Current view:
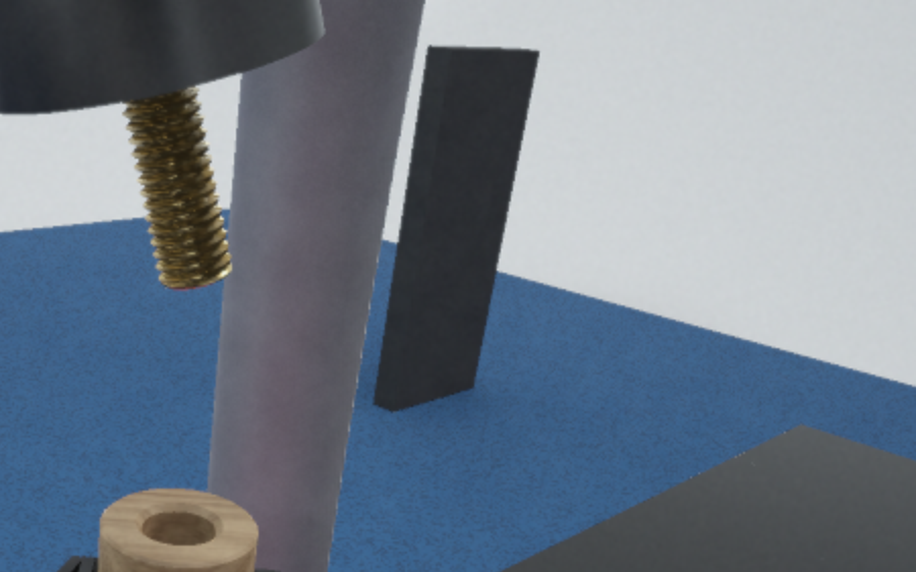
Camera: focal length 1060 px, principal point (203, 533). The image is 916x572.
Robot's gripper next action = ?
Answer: Tilt the gripped leg's back end 15.5° to the right and 3.1° further from the camera, pivoting on its tip. Then push it straight in.
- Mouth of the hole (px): (179, 523)
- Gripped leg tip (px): (196, 276)
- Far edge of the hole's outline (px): (180, 505)
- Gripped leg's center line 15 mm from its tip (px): (166, 130)
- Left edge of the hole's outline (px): (142, 520)
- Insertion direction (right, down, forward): [-0.08, 0.87, 0.49]
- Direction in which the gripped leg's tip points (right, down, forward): [0.19, 0.83, 0.53]
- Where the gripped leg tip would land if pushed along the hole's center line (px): (178, 524)
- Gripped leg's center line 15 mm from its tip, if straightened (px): (207, 126)
